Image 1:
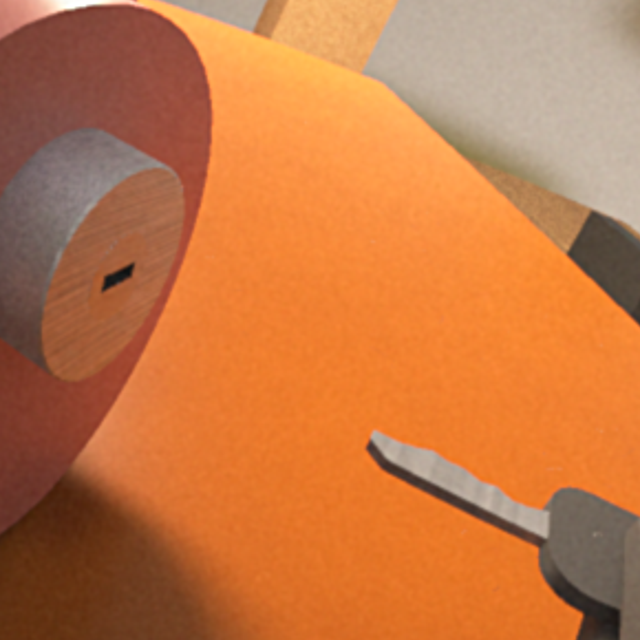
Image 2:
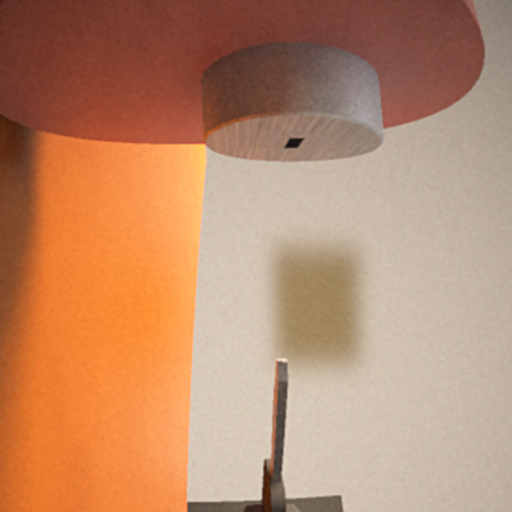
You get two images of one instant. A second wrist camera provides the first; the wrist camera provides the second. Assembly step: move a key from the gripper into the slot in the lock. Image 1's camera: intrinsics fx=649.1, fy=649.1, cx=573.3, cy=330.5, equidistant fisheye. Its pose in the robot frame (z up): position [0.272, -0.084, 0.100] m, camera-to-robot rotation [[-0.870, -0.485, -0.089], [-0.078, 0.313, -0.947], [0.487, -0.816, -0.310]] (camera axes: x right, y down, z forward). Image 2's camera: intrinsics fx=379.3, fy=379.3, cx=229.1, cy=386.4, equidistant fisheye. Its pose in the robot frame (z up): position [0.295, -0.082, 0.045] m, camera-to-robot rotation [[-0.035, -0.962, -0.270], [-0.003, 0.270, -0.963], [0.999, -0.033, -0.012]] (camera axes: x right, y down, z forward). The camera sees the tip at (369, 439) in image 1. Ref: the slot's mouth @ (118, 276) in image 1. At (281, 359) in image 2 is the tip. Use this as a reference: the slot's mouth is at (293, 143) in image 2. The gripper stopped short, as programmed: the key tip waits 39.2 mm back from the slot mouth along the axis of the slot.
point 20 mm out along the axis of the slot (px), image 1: (240, 349)
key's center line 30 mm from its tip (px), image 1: (579, 544)
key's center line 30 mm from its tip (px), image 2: (273, 493)
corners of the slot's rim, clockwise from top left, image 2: (289, 137), (304, 138), (297, 148), (283, 147)
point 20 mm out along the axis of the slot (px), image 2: (297, 253)
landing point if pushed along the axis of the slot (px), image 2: (277, 142)
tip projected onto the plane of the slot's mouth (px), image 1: (114, 295)

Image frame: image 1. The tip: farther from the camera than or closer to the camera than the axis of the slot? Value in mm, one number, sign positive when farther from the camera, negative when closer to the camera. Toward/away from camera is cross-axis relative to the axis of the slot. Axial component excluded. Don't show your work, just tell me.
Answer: 1.7

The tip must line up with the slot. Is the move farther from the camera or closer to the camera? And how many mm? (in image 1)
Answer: closer, 1.7 mm

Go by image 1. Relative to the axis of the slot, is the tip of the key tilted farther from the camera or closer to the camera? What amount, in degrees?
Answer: closer, 1°

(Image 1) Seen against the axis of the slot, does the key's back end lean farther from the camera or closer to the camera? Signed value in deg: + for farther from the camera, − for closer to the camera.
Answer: 1

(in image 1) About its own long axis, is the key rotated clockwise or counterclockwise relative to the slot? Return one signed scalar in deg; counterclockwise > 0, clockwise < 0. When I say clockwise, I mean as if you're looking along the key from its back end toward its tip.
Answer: 0
